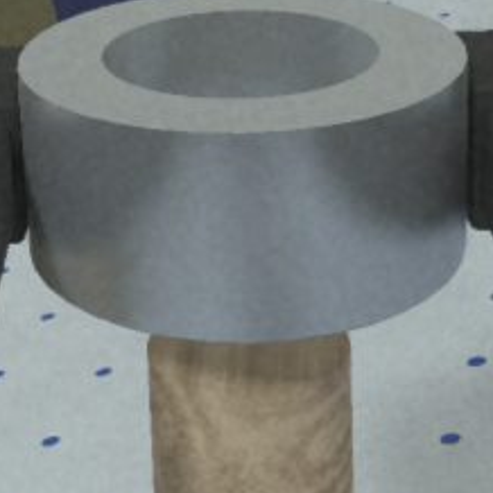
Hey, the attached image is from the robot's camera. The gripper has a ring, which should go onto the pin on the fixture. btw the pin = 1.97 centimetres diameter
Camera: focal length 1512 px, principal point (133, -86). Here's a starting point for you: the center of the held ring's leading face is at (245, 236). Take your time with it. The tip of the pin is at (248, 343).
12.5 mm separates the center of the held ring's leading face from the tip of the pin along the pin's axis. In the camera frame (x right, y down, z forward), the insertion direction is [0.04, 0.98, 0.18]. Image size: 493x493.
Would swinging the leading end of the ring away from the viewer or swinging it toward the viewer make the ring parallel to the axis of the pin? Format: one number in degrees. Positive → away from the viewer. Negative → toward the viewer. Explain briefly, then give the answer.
If it were straight, the ring would be seen about 67° from end-on
It's seen about 65° from end-on
Its back end leans 67 - 65 = 2° toward the viewer, so its leading end points away from the viewer
Answer: -2
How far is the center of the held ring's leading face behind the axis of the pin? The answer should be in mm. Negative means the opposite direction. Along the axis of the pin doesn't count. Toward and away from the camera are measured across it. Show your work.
Leading end at (245, 236), pin at (248, 343)
Gap along the axis ≈ 12.5 mm
Pushed straight on, it lands at (249, 361)
Its miss has a component of 18.4 px toward the viewer
Scale that way ≈ 4.94 px/mm
Offset = 18.4 / 4.94 = 3.7 mm
Answer: -3.7
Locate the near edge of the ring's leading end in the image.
(249, 345)
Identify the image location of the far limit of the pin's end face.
(246, 298)
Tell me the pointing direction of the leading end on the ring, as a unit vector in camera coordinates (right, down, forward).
[0.05, 0.97, 0.23]
